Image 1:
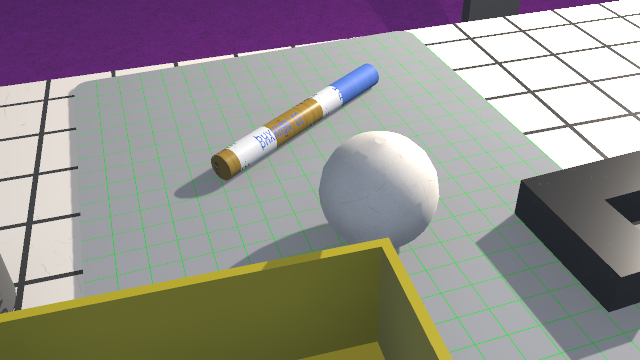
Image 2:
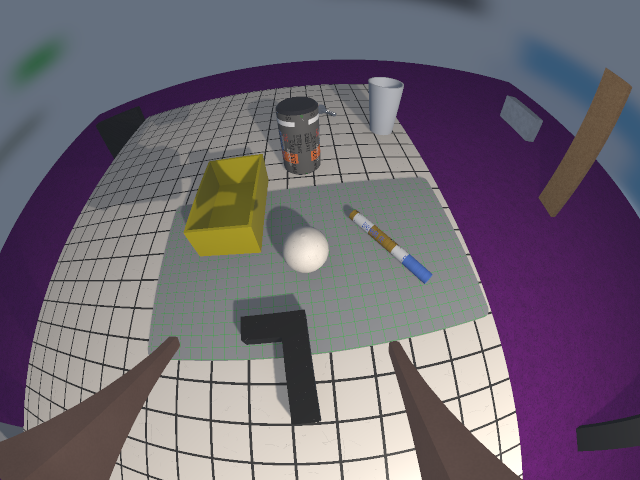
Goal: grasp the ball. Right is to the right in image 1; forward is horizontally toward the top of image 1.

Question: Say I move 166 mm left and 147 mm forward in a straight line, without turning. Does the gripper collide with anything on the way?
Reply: No.
